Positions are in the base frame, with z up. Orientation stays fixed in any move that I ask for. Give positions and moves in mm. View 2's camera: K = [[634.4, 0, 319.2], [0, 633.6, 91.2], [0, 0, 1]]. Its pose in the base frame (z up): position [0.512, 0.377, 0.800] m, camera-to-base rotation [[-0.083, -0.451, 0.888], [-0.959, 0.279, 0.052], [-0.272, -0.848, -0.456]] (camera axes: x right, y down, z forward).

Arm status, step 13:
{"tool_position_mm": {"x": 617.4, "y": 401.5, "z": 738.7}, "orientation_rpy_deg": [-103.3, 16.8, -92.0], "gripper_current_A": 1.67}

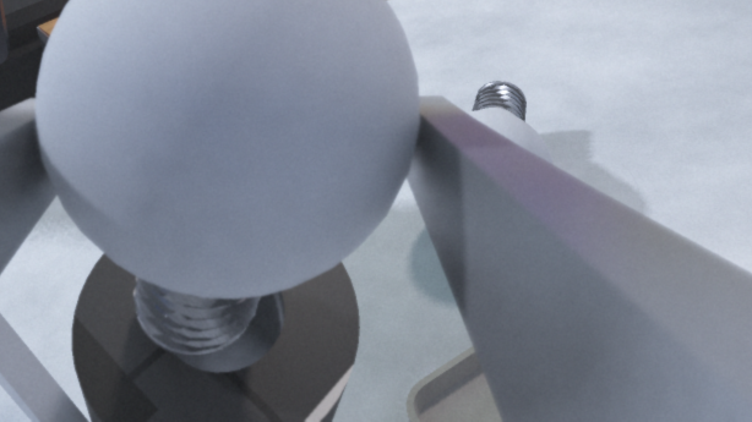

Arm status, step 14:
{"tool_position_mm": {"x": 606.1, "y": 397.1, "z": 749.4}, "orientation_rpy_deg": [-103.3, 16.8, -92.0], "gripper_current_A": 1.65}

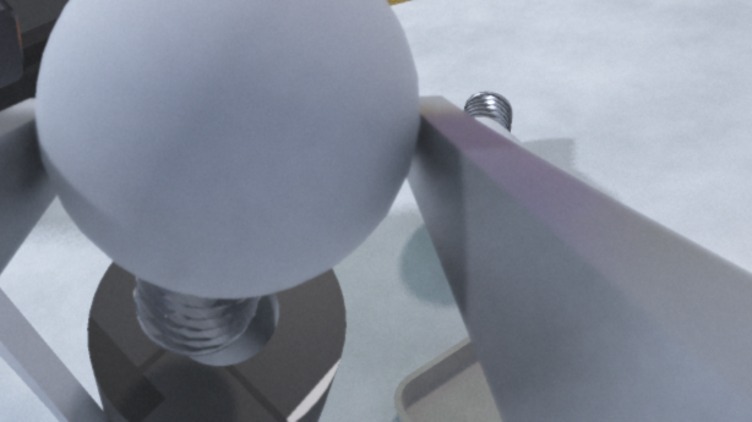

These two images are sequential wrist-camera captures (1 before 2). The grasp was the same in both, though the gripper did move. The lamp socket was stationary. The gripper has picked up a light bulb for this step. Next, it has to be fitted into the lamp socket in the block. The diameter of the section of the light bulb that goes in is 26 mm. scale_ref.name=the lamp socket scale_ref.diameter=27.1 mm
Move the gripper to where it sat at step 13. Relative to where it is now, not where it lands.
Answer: {"x": 11.3, "y": 4.4, "z": -10.7}

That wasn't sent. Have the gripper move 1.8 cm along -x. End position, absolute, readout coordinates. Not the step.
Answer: {"x": 588.1, "y": 397.1, "z": 749.4}
